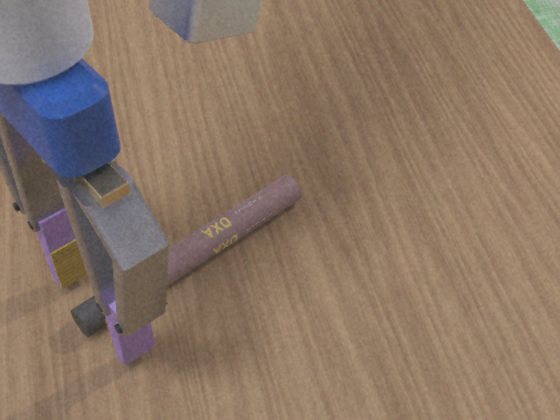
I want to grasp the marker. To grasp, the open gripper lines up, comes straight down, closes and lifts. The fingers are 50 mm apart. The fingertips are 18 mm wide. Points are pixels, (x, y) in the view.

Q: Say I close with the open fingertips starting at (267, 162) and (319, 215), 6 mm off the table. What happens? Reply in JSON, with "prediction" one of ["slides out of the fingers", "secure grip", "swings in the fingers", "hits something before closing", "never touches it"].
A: {"prediction": "secure grip"}
